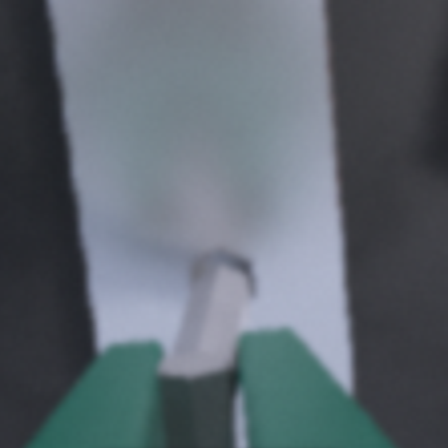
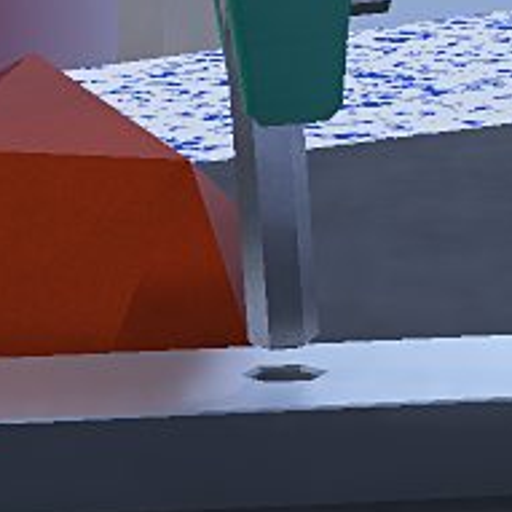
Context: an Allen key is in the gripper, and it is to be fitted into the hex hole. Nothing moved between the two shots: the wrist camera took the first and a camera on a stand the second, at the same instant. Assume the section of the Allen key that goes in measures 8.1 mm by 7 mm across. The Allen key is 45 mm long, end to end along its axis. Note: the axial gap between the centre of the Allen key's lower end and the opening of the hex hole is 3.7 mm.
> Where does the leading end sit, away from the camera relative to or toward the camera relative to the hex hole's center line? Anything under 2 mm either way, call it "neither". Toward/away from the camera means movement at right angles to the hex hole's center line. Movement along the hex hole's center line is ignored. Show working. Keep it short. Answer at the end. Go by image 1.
Image 1: leading end at (223, 292), hex hole at (222, 283)
Image 2: leading end at (284, 341), hex hole at (284, 373)
Let g be the gap along the axis, d the offset away from image 1's camera, and s the offset to the right in image 1
s ≈ 0.0 mm
In image 1 it looks 1.2 mm out along the axis: 0.32 g + 0.95 d = 1.2
In image 2 it looks 3.7 mm out along the axis: 0.98 g + 0.02 d + 0.21 s = 3.7
Solving: g = 3.8 mm, d = 0.0 mm
=> neither
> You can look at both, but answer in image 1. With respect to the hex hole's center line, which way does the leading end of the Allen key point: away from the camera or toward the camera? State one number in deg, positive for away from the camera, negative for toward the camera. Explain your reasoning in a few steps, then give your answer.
Leading end at (223, 292)
30 mm back along its center line: (205, 367)
If it were straight, that would be at (229, 383)
The difference has a component of 16.5 px toward the camera
At about 8.47 px/mm, that's 16.5 / 8.47 = 1.9 mm
Its rear end leans asin(1.9 / 30) = 4° that way, so its leading end points away from the camera
=> +4
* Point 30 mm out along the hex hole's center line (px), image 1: (228, 369)
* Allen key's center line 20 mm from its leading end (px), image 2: (271, 172)
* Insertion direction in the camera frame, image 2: [0.04, 0.96, 0.28]
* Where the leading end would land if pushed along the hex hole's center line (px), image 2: (284, 373)
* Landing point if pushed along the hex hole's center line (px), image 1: (222, 283)
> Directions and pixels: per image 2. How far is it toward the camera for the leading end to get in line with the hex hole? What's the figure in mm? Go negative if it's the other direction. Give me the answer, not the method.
0.0
